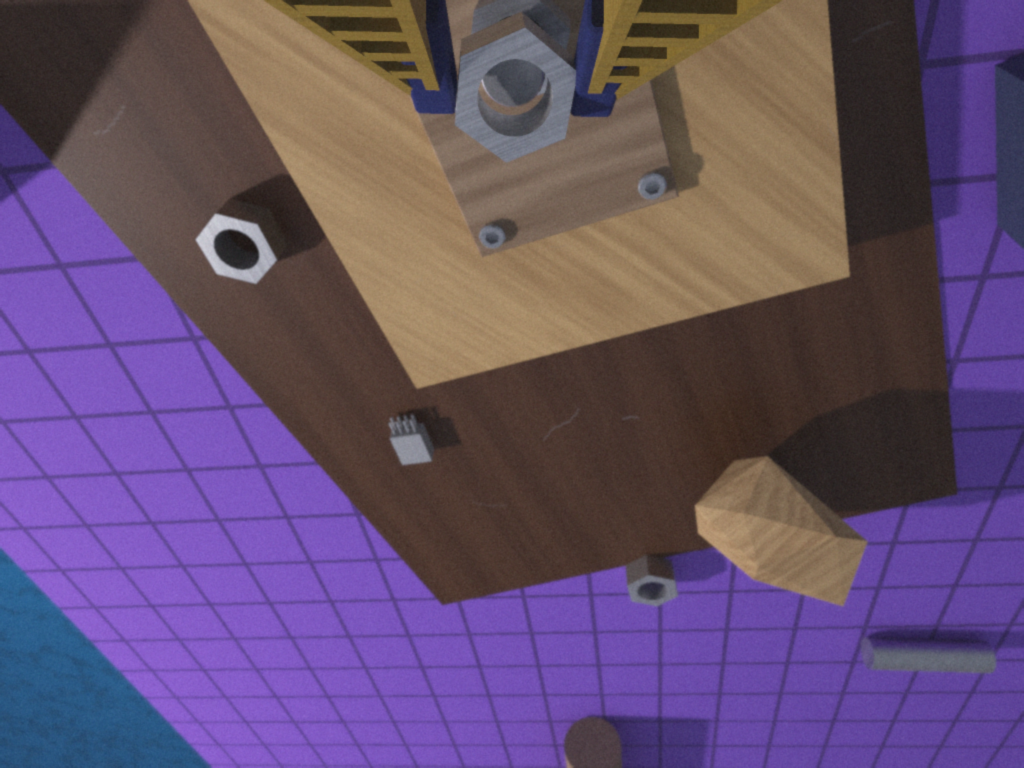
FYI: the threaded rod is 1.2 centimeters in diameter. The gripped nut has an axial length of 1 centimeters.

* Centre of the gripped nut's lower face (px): (512, 79)
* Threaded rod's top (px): (512, 75)
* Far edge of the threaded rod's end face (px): (505, 106)
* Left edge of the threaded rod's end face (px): (481, 67)
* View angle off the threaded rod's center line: 16°
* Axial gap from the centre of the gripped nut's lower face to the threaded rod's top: 2.6 mm
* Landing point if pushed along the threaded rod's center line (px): (513, 75)
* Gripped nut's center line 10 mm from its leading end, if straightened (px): (508, 96)

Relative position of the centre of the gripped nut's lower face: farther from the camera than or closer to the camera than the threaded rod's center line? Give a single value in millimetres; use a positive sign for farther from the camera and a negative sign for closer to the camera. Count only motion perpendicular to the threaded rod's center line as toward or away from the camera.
-0.1

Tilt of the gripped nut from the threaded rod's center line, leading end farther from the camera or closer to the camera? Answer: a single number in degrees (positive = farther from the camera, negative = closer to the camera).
0

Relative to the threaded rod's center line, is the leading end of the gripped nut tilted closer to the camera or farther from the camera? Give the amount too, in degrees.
0°

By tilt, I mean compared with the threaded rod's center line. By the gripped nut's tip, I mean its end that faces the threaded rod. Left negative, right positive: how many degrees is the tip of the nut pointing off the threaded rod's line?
-7°
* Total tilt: 7°
